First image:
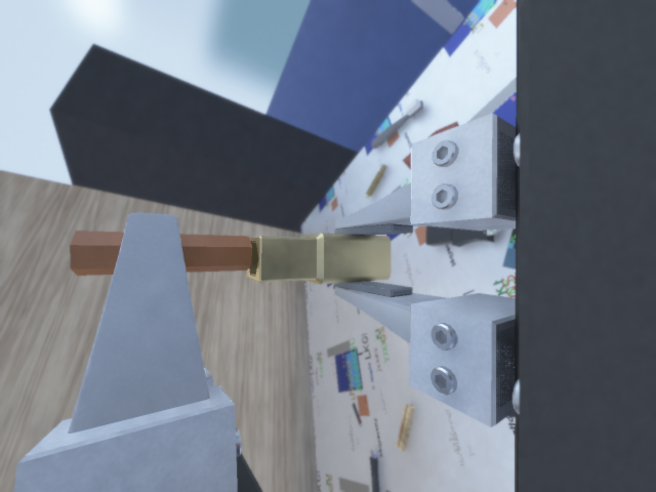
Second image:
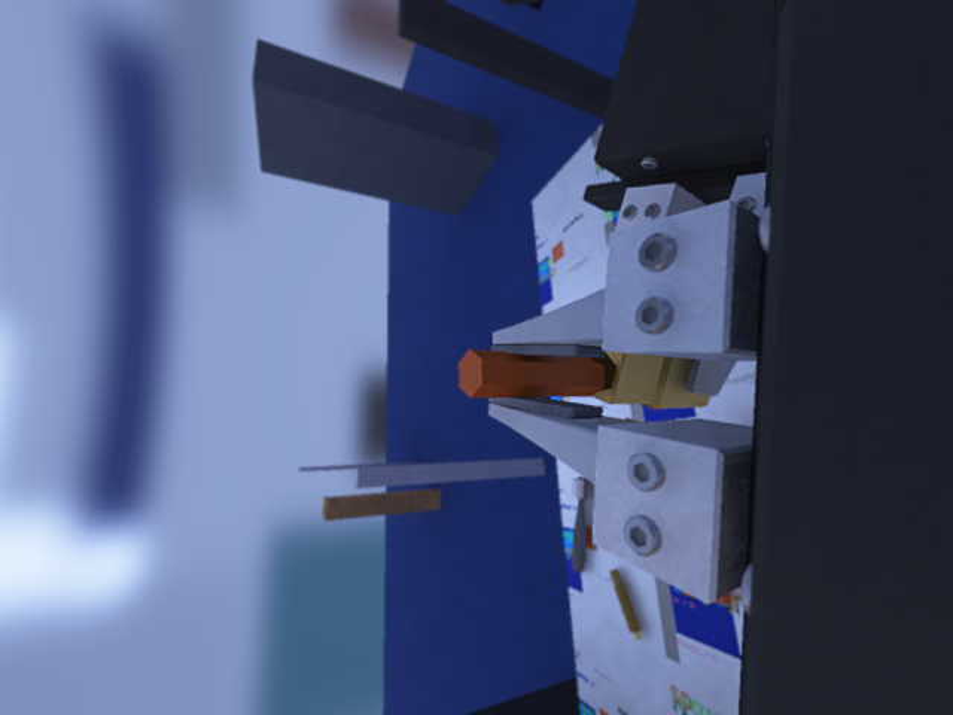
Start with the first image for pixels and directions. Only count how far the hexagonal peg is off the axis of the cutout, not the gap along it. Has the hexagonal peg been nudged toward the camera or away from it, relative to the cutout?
Away from it

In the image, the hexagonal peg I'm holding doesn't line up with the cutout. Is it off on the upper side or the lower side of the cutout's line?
upper

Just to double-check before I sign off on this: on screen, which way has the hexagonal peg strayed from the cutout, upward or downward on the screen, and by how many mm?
Upward, 1.5 mm
